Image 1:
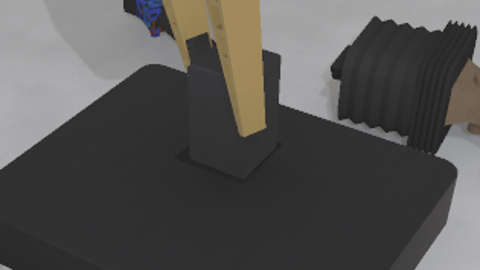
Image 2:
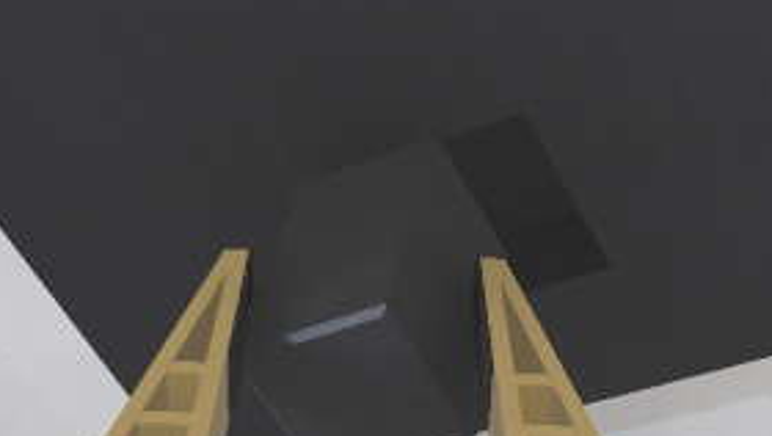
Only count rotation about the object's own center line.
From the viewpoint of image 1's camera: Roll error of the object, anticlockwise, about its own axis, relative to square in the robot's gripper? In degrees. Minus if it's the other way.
31
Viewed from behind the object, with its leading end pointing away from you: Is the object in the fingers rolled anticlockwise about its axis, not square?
Yes
